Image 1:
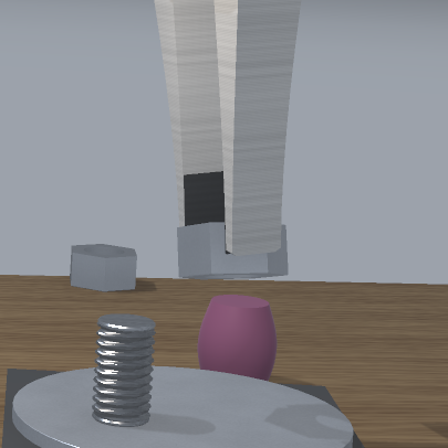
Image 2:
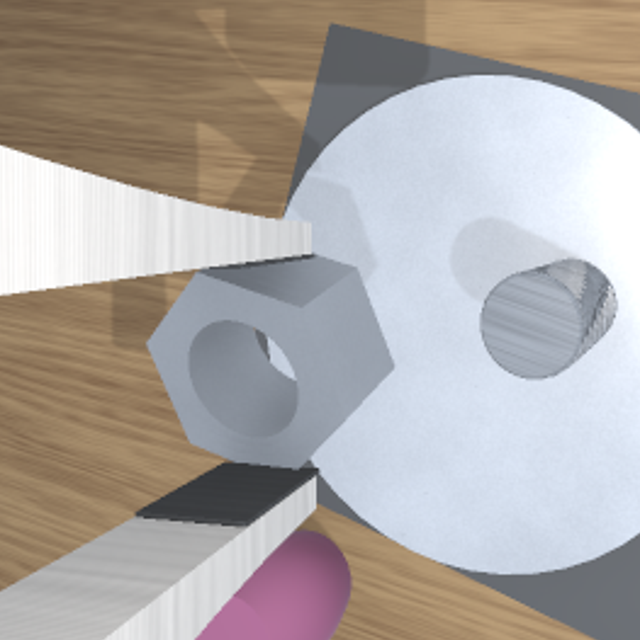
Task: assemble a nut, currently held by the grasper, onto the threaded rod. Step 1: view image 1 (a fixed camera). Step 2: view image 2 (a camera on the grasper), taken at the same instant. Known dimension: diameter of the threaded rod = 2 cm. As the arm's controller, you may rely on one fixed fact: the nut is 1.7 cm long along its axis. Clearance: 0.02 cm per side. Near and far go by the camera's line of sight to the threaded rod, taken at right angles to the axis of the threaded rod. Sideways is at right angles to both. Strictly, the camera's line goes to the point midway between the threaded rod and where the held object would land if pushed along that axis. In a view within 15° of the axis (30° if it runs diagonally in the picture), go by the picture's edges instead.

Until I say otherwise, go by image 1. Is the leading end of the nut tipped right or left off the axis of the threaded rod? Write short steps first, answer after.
Leading end at [233, 276]
10 mm back along its center line: [232, 246]
If it were straight, that would be at [235, 247]
The difference has a component of 3.1 px left
At about 2.99 px/mm, that's 3.1 / 2.99 = 1.0 mm
Its rear end leans asin(1.0 / 10) = 6° that way, so its leading end points right
=> Right
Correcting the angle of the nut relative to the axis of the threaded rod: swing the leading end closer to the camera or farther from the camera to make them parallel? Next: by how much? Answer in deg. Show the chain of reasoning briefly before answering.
If it were straight, the nut would be seen about 78° from end-on
It's seen about 93° from end-on
Its rear end leans 93 - 78 = 15° farther from the camera, so its leading end points closer to the camera
=> 15° farther
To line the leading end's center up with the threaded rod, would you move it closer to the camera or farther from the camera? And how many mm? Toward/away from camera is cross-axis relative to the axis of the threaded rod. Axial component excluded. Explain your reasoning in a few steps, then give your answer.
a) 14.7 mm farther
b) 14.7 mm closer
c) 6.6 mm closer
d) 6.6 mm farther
Image 1: leading end at [233, 276], threaded rod at [126, 320]
Image 2: leading end at [302, 333], threaded rod at [529, 326]
Let g be the gap along the axis, d the offset away from image 1's camera, and s the offset to the right in image 1
s ≈ 34.5 mm
In image 1 it looks 17.3 mm out along the axis: 0.97 g + 0.23 d - 0.01 s = 17.3
In image 2 it looks 36.1 mm out along the axis: 0.33 g + 0.74 d + 0.59 s = 36.1
Solving: g = 14.7 mm, d = 14.7 mm
=> b
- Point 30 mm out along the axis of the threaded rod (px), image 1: [132, 231]
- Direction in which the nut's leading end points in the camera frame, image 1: [0.02, 0.99, -0.16]
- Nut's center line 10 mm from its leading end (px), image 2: [268, 359]
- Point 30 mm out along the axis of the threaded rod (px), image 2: [467, 359]
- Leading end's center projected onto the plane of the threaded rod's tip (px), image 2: [345, 321]
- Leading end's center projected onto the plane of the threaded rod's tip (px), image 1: [230, 318]
